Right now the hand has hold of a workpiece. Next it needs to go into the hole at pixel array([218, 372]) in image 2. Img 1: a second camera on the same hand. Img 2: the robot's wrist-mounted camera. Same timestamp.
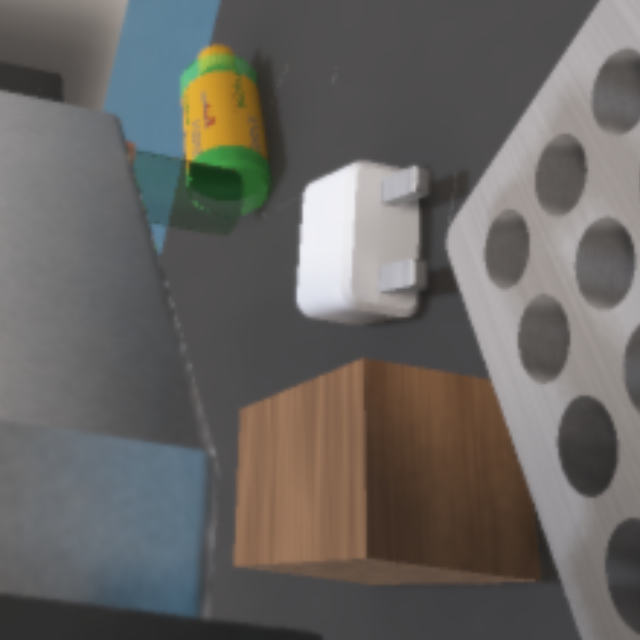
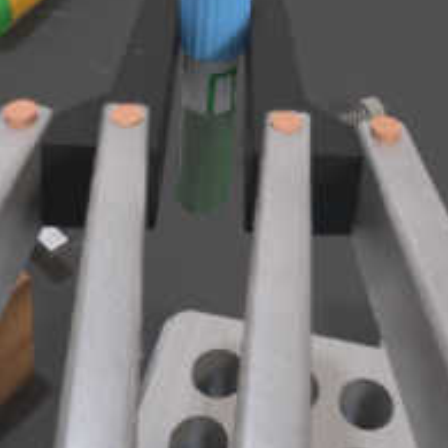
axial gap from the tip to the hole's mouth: 42.0 mm
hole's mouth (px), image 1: (506,249)
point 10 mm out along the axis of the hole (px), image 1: (448,237)
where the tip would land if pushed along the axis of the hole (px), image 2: (192,340)
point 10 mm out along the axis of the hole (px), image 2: (221,340)
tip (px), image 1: (232,203)
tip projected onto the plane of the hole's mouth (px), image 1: (470,249)
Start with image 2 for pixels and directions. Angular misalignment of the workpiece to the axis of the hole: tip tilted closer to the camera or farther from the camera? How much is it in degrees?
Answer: 0°
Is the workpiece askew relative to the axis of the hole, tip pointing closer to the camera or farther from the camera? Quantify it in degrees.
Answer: 0°
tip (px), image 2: (201,198)
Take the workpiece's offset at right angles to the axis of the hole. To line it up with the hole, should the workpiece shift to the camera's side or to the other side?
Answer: the camera's side
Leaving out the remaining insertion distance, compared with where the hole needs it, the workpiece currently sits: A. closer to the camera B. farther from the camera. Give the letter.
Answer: B
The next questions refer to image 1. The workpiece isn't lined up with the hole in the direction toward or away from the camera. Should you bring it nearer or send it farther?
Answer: Nearer
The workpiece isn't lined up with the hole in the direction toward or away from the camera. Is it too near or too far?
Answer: Too far
